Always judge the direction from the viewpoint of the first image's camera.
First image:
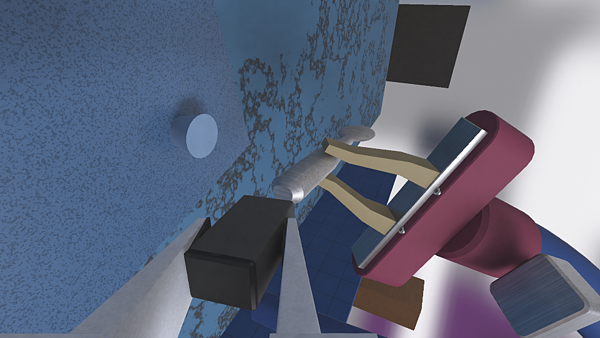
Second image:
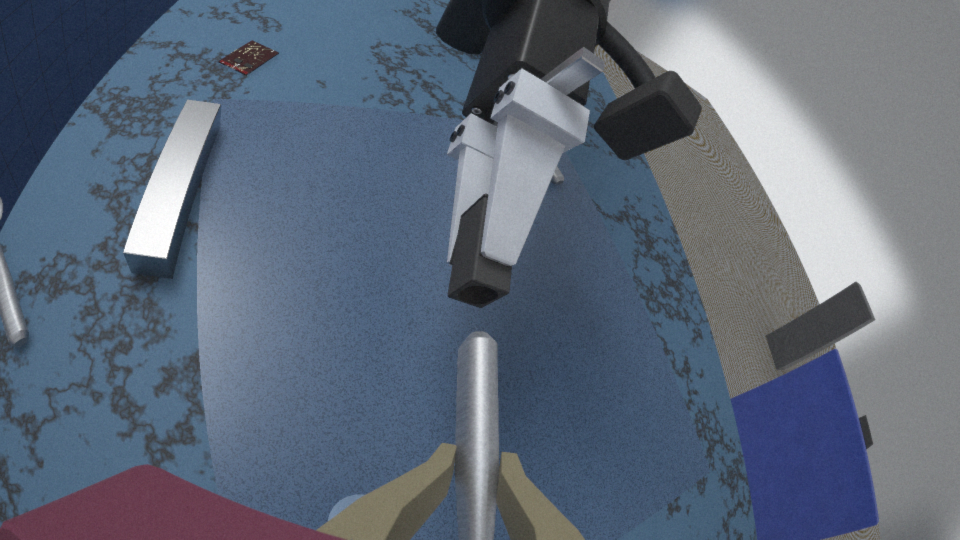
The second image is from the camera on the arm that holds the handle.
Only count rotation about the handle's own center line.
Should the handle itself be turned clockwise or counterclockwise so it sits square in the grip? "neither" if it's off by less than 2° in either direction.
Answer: Clockwise
